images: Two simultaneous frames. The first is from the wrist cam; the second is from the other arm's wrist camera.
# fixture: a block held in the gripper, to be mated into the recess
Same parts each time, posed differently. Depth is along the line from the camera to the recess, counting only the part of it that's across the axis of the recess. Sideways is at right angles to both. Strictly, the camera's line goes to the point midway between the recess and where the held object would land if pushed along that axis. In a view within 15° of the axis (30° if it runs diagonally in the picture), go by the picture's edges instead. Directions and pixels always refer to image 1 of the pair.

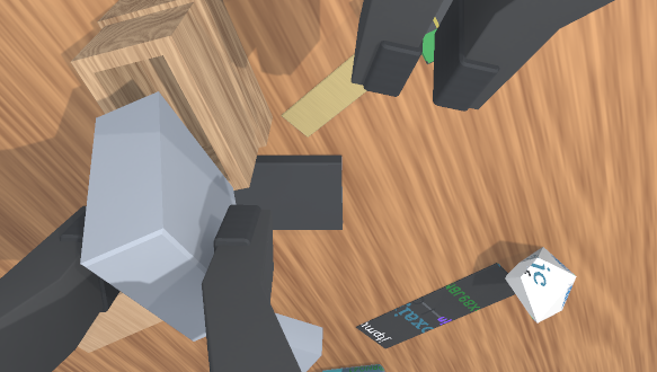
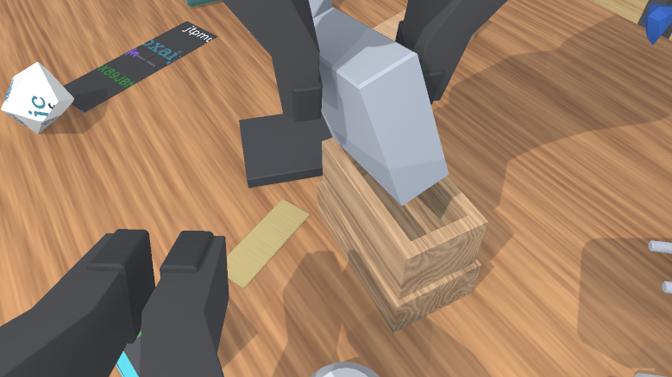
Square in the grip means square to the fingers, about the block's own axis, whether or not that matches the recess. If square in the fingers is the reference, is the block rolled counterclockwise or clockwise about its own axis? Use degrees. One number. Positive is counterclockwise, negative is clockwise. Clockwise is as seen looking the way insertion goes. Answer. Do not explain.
18

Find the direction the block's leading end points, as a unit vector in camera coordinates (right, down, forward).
[-0.28, -0.65, 0.71]

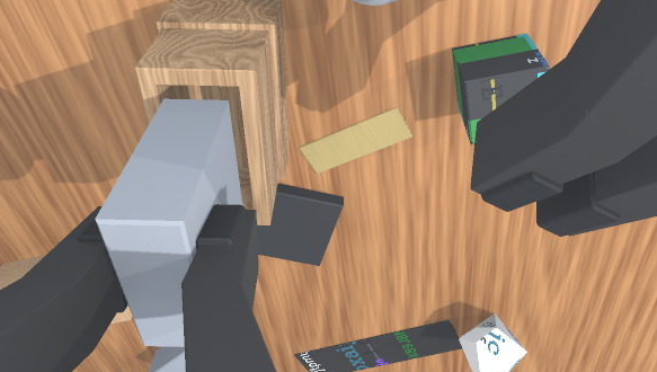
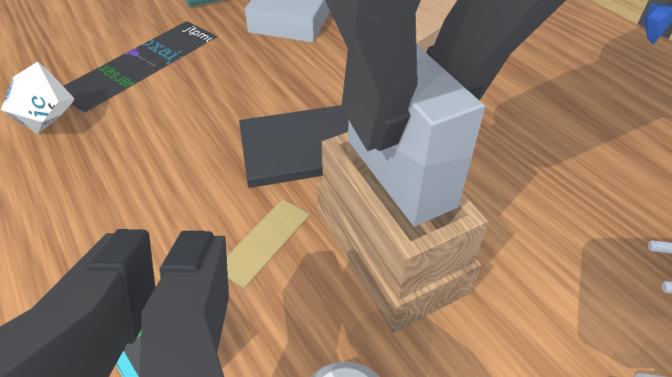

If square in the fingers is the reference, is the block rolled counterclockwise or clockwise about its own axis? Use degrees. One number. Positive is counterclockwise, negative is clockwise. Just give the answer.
0

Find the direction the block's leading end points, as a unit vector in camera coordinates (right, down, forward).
[0.01, -0.58, 0.82]

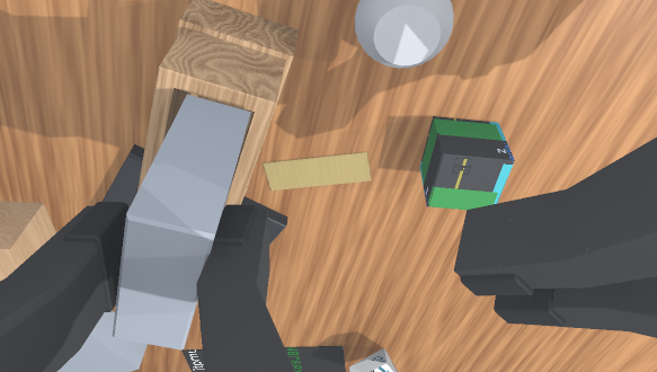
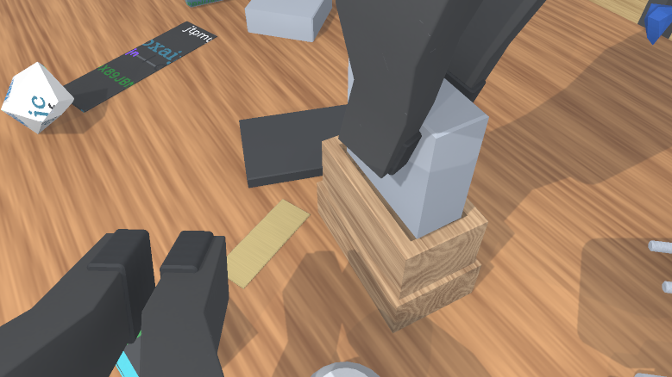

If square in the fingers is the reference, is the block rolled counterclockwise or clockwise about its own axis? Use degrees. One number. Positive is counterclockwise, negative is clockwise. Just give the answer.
-18

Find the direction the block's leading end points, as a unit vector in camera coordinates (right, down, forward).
[0.01, -0.58, 0.82]

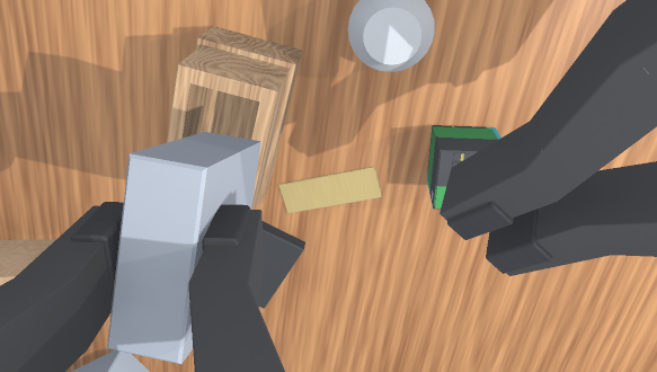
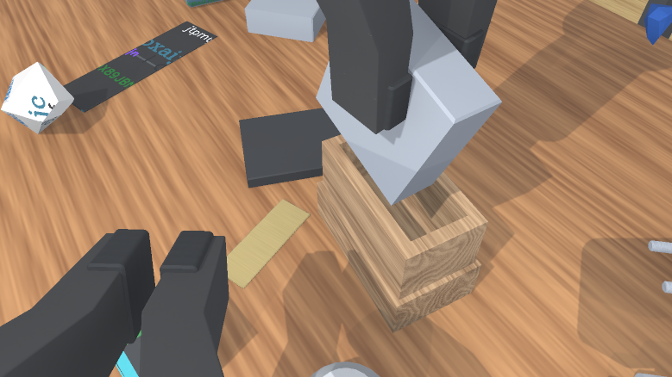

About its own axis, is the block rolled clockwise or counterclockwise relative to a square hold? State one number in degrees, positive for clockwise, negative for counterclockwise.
8

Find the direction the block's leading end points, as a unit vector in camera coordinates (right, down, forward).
[0.10, -0.09, 0.99]
